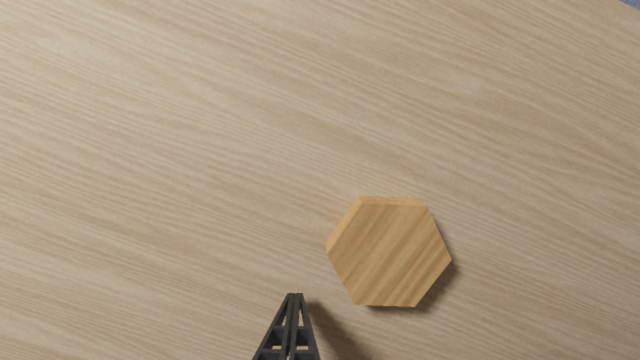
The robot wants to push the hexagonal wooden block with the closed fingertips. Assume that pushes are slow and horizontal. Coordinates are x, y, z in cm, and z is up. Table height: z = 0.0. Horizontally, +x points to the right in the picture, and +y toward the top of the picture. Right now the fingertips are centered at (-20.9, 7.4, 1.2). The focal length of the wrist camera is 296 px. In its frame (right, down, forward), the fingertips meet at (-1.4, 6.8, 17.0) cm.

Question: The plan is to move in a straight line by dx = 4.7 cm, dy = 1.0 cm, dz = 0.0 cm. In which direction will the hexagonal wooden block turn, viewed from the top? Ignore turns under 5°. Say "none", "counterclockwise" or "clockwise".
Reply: counterclockwise

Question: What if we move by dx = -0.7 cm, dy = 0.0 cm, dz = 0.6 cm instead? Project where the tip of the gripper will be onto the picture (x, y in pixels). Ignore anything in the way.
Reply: (282, 304)
